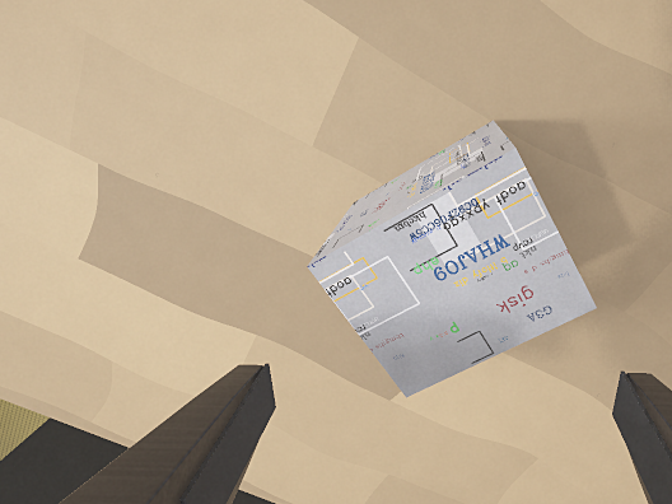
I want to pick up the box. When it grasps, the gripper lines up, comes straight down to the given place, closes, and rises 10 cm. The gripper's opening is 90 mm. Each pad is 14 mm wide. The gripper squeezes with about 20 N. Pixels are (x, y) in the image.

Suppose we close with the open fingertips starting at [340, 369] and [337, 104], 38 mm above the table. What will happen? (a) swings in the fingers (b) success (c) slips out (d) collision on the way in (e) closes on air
c
